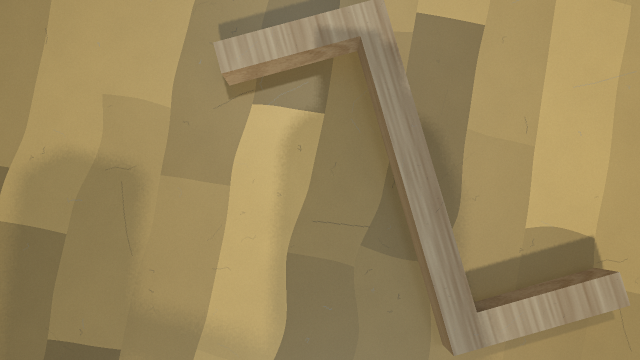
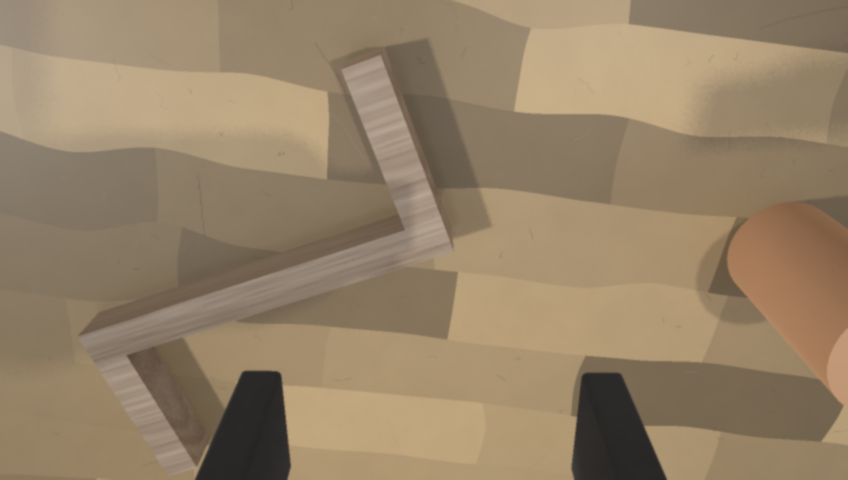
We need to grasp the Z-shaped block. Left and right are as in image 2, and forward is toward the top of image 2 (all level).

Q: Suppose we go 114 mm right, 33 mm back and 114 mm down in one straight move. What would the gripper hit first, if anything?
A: The cylinder
